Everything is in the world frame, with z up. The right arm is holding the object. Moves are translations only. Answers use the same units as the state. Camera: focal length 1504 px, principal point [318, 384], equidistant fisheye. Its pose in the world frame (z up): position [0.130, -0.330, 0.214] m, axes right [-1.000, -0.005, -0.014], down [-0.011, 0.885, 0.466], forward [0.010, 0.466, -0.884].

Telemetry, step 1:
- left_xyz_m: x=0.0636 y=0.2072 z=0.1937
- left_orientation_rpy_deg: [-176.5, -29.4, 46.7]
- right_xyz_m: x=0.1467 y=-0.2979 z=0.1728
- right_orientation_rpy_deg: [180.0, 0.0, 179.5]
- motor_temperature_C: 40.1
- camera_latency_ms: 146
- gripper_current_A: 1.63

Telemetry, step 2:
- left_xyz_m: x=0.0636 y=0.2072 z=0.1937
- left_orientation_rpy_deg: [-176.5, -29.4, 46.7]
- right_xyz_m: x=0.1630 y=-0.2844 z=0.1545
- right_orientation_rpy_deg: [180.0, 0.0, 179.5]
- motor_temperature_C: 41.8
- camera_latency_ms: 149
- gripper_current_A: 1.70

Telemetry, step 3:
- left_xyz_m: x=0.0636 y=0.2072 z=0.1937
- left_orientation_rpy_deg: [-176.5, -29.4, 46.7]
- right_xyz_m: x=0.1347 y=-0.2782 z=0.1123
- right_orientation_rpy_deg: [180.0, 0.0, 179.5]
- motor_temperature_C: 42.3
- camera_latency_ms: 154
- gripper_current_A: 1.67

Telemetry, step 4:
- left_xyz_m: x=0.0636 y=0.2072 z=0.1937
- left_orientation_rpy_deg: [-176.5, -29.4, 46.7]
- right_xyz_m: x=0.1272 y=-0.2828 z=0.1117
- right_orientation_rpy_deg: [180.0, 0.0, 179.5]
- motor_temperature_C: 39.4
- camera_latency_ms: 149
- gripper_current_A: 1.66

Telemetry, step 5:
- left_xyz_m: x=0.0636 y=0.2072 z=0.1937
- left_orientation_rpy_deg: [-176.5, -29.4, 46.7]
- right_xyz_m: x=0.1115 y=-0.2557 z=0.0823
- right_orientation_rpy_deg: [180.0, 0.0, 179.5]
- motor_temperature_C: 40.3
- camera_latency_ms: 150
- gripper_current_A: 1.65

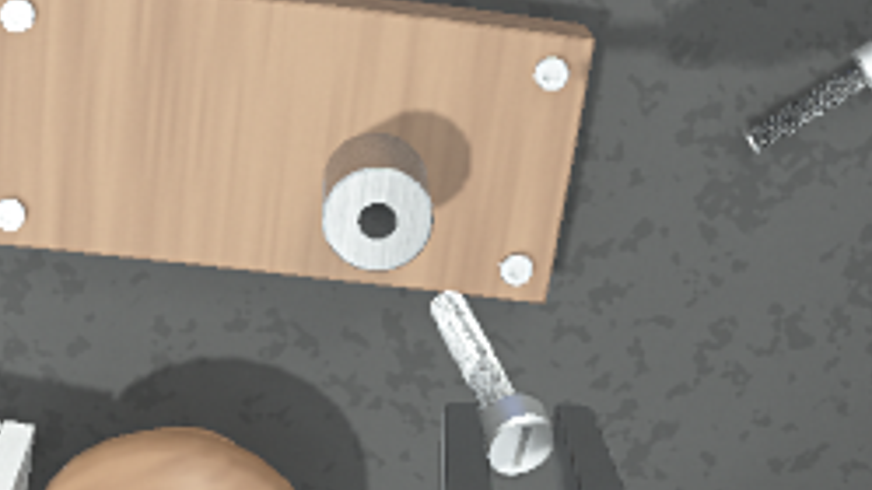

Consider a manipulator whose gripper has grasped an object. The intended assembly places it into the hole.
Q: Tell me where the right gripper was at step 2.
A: x=0.1630 y=-0.2844 z=0.1545
